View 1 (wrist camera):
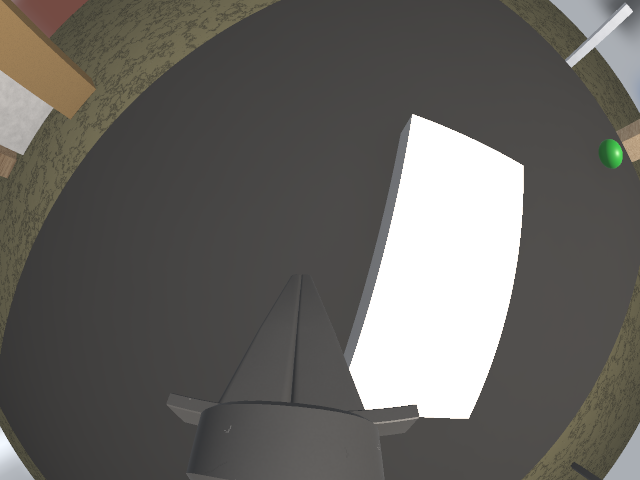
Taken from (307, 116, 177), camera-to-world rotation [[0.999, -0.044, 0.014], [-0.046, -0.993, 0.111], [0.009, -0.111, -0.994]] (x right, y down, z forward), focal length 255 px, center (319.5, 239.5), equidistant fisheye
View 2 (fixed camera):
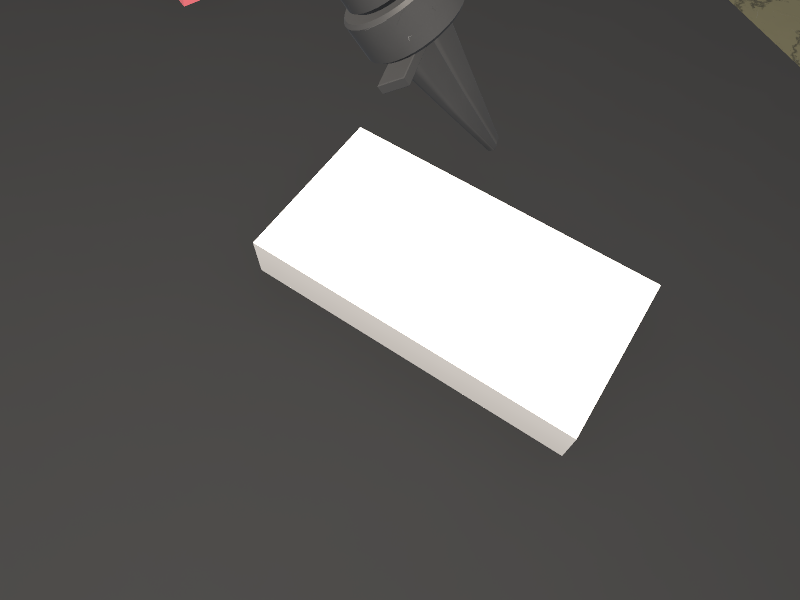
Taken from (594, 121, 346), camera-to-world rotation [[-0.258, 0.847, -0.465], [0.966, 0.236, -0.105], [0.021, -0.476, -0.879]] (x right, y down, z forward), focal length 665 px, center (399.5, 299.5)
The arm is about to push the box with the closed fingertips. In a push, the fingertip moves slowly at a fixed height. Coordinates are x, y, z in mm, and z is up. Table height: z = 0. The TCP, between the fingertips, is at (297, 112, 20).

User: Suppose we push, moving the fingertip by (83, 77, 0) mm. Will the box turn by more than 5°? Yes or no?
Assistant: Yes
